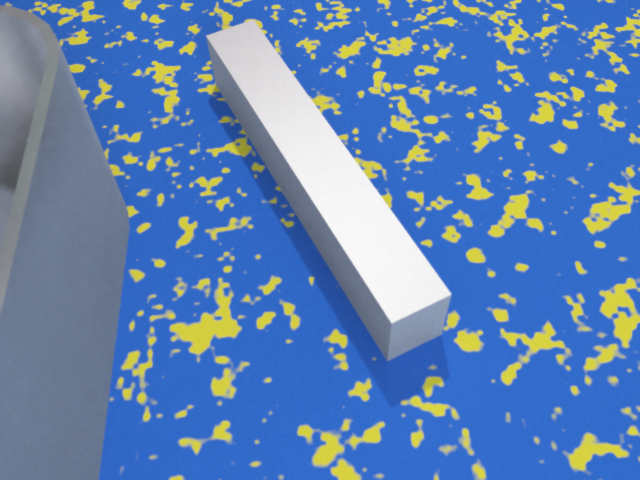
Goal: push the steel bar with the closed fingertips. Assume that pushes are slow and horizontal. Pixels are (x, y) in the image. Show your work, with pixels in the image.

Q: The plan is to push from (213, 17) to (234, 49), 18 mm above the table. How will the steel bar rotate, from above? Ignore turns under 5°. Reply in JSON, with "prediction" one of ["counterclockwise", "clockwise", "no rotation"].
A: Center of mass: (312, 171)
The line of the push goes through the center of mass.
That leaves almost no lever to turn it.
Answer: {"prediction": "no rotation"}
